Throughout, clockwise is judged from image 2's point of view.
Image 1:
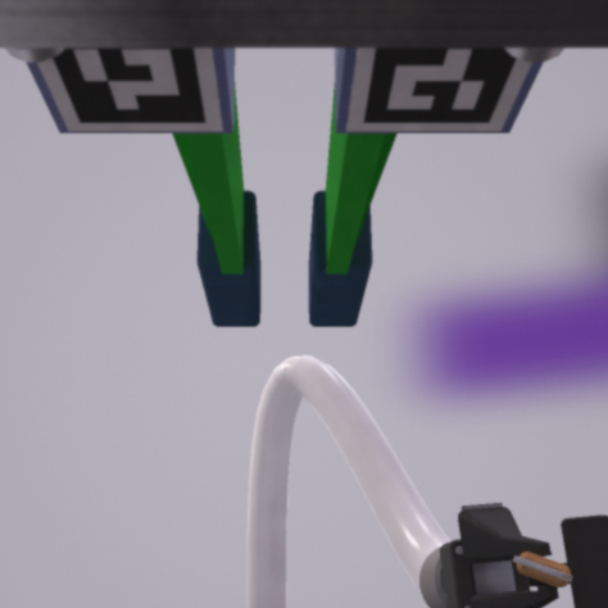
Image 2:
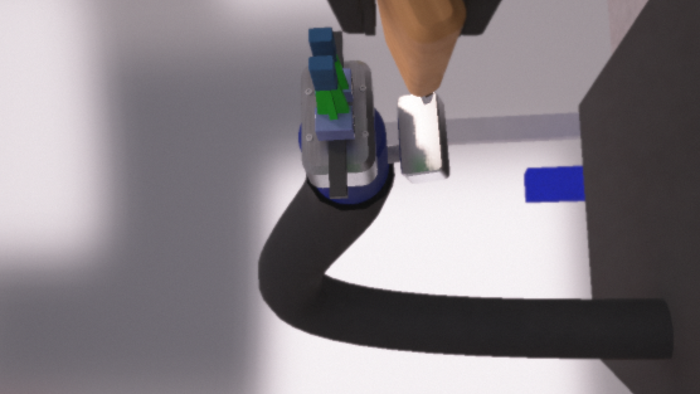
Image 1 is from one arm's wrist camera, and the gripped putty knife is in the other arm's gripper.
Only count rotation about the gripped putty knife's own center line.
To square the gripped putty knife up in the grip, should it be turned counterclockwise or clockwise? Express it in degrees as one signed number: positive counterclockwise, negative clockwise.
-26
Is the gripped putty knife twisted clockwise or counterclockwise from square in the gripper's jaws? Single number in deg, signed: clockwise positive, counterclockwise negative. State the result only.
-26
